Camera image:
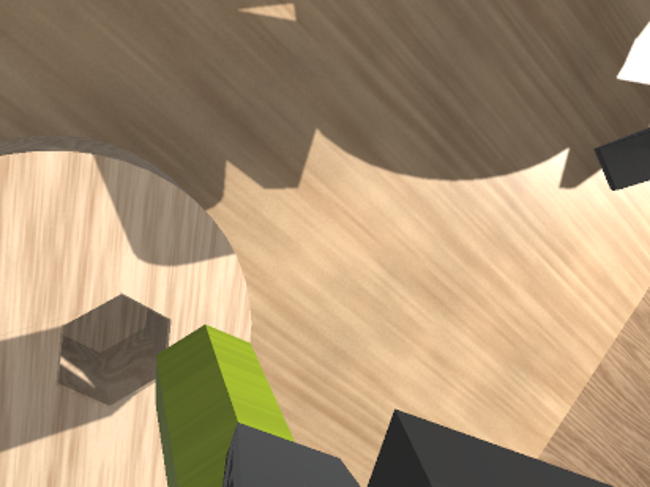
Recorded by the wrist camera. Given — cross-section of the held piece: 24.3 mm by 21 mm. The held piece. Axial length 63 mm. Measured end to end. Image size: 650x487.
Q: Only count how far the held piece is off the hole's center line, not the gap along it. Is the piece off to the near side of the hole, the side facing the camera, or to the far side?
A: far

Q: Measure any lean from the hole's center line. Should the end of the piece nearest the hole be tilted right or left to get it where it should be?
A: left

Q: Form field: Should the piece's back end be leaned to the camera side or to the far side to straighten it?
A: The back end should be leaned 4° to the camera side.

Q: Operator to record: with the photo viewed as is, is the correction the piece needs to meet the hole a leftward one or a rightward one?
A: Leftward

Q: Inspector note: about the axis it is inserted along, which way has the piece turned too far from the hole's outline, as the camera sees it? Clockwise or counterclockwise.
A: counterclockwise

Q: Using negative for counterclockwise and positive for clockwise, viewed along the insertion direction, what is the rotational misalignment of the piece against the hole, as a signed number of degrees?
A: -6°

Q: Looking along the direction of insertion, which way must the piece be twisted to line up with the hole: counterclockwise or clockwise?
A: clockwise
